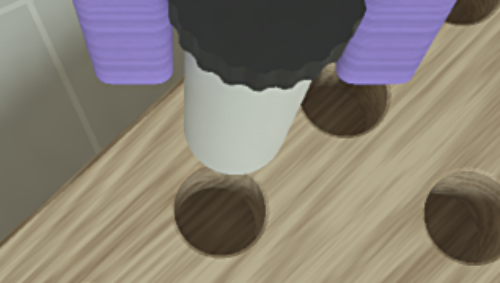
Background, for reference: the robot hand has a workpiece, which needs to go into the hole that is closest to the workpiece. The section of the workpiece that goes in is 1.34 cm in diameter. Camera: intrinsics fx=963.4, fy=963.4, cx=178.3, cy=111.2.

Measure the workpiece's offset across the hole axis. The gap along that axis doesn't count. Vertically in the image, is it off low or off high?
High

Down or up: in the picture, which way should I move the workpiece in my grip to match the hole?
down
